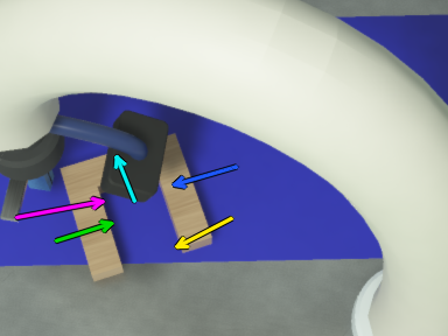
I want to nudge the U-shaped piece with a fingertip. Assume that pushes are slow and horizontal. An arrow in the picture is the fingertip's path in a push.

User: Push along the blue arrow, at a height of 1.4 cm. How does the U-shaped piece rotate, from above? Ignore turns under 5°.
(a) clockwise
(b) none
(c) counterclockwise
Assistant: b
